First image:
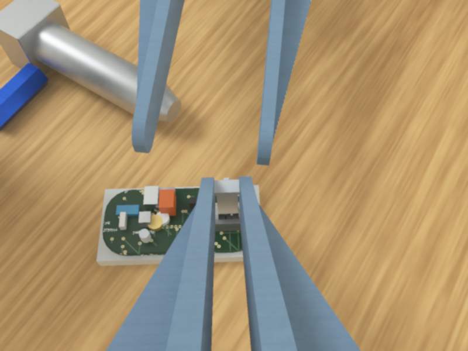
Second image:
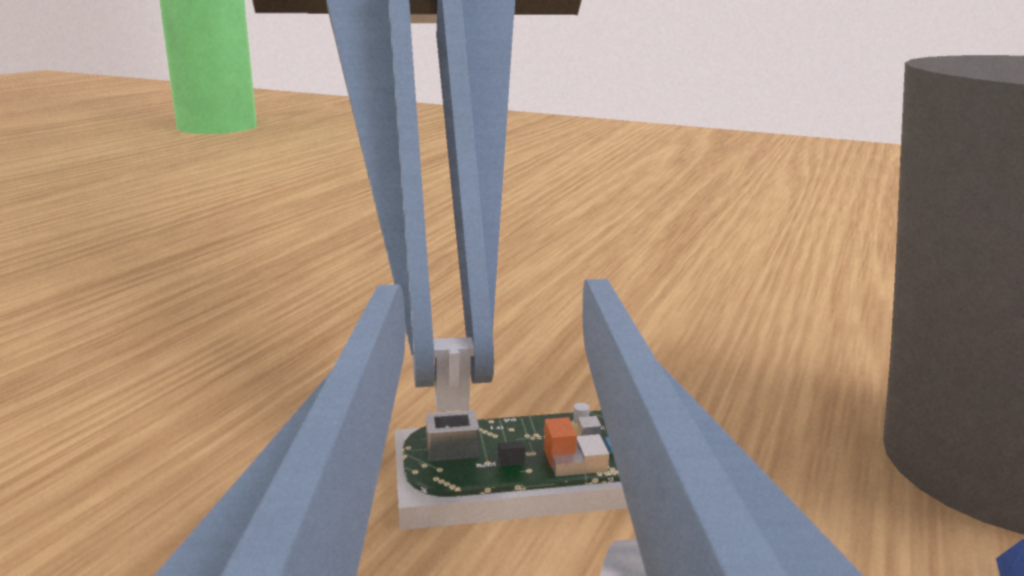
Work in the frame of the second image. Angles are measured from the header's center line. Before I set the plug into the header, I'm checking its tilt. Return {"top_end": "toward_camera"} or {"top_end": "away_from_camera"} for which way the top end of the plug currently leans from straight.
{"top_end": "toward_camera"}
